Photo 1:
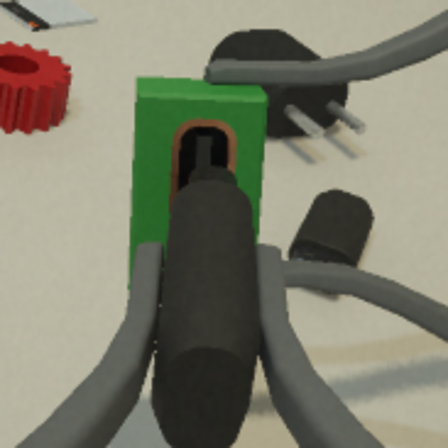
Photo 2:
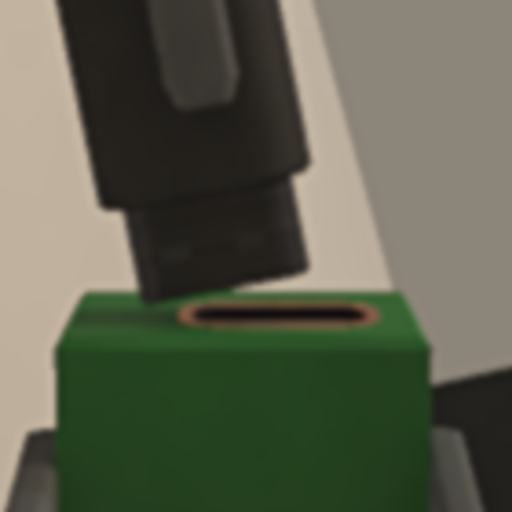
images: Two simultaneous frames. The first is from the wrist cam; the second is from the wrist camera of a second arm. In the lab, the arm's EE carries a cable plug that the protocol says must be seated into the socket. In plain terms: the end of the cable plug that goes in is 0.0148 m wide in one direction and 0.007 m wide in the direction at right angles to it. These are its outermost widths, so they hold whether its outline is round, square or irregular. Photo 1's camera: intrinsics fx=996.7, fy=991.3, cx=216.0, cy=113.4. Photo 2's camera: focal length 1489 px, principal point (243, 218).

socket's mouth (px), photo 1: (202, 176)
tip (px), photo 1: (208, 211)
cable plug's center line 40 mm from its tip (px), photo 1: (204, 379)
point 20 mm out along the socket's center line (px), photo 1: (212, 213)
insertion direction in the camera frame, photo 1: [-0.08, -0.18, 0.98]
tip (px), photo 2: (226, 286)
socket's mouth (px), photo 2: (278, 314)
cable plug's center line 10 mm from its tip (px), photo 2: (202, 172)
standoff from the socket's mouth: 2.7 mm
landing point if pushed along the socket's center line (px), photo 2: (226, 316)
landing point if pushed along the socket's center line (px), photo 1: (207, 205)
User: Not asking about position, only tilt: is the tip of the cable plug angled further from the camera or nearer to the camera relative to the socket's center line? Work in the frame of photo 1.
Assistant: nearer
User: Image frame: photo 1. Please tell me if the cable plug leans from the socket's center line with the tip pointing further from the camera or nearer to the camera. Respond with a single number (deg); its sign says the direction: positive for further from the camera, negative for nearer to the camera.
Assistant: -10
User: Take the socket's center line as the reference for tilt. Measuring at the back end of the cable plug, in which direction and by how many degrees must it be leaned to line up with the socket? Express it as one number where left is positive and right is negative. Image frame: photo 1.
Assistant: -7°
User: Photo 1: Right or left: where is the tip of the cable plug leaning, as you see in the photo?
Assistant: right
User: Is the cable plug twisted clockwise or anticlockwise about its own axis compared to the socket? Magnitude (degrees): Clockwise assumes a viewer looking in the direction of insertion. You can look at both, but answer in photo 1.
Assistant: clockwise, 3°
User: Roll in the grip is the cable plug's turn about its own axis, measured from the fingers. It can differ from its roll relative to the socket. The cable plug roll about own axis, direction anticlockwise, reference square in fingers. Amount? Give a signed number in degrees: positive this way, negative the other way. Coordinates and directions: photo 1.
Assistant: -6
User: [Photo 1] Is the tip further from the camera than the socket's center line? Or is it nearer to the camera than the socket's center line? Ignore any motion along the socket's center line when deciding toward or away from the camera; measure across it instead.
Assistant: further
